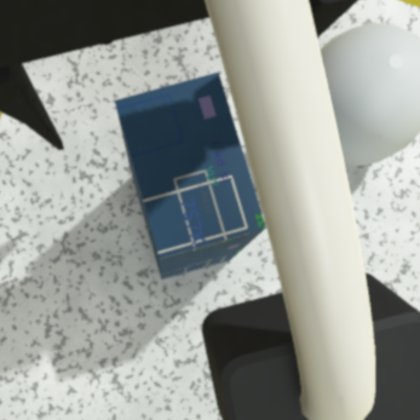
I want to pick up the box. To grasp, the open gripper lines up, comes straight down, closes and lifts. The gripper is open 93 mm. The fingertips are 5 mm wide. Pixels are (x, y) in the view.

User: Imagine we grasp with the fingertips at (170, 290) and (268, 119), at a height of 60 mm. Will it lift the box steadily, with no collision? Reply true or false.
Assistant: false
